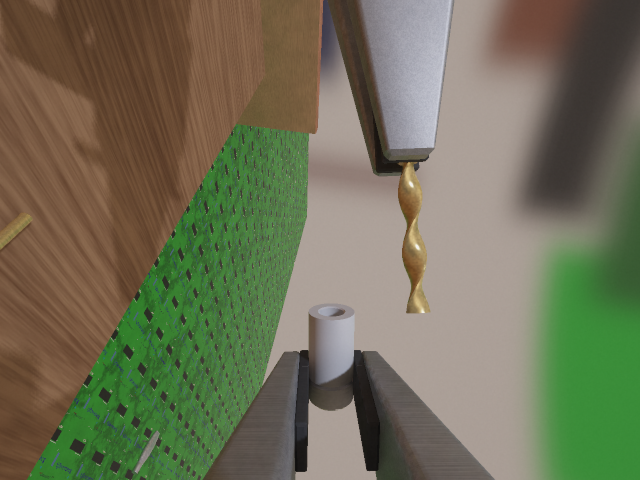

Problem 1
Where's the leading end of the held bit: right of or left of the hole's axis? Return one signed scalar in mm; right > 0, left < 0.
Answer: 20.5
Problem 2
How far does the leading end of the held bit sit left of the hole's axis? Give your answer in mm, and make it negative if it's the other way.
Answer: -20.5
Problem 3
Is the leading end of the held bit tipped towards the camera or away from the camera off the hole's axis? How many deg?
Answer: towards, 15°
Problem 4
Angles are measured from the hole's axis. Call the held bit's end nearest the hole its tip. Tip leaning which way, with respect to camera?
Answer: Toward the camera.
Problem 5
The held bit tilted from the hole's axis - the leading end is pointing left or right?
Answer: right
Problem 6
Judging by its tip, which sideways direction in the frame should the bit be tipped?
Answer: Left
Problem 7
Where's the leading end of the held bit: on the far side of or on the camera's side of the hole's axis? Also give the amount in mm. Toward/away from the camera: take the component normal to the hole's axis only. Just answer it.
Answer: camera's side, 3.1 mm
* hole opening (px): [331, 311]
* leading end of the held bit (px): [418, 312]
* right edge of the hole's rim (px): [344, 312]
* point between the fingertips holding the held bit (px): [401, 166]
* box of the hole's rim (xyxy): [319, 306, 344, 316]
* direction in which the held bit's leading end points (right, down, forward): [0.05, 0.99, -0.09]
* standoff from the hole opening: 2.1 mm
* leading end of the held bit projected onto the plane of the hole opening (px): [417, 321]
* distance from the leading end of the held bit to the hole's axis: 20.7 mm
